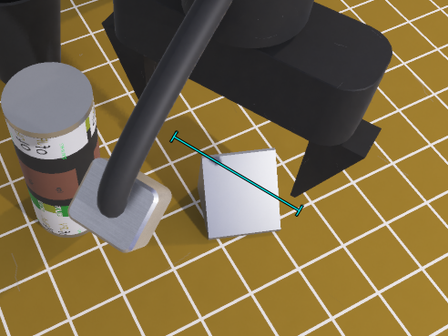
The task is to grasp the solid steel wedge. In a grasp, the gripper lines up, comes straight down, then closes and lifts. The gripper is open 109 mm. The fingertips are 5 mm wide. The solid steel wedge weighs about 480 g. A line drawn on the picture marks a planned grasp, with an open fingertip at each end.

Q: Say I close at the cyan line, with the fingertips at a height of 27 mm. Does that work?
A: No
